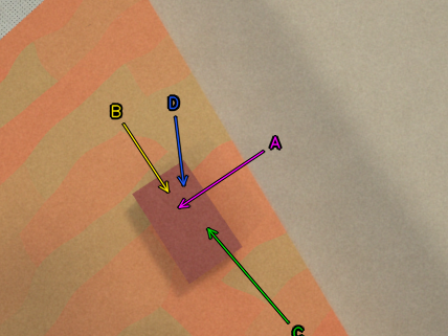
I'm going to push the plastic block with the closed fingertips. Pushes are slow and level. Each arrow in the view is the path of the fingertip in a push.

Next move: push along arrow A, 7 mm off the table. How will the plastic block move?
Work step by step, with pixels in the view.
The push goes from (263, 151) to (179, 207).
In the view, it goes mostly left.
The center of mass is at (187, 221).
The push's line passes above the center of mass.
Pushing left, above the center of mass, turns it counterclockwise.
Answer: It slides, and turns counterclockwise by about 20° (seen from above).
